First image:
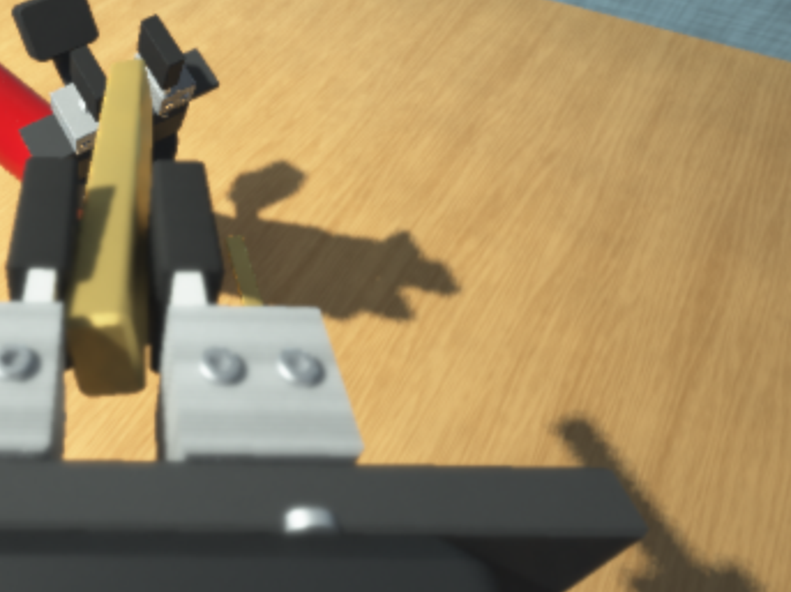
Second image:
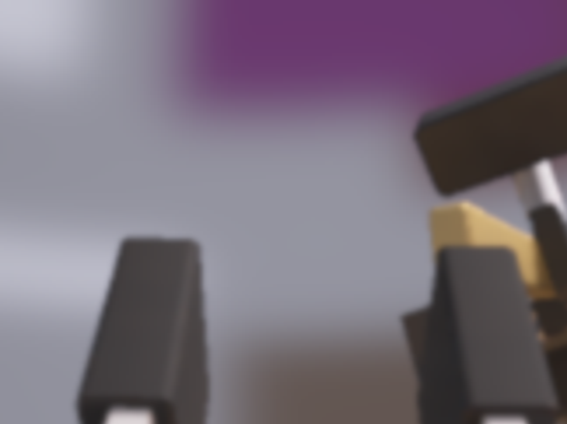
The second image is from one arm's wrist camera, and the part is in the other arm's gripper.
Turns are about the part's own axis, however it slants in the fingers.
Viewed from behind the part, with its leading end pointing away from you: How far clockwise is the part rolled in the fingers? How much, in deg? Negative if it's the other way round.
-12
